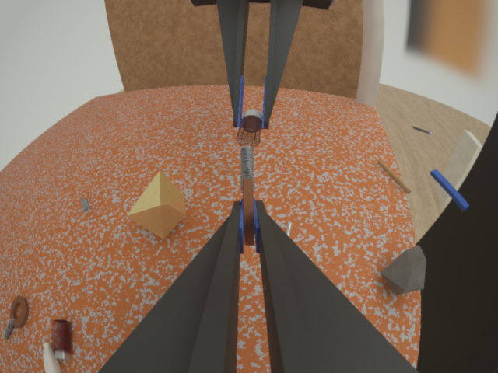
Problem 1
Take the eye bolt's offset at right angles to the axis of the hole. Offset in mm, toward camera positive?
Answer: -3 mm
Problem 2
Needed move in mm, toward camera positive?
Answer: 3 mm
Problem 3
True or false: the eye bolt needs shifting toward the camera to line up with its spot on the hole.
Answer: True
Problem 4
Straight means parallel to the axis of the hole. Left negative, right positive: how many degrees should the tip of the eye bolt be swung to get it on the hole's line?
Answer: 11°
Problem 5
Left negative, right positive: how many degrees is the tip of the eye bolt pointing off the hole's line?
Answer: -11°
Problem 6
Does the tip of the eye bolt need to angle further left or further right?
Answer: Further right
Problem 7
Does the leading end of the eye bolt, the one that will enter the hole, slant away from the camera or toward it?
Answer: toward
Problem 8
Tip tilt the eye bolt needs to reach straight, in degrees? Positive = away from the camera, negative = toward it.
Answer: +16°
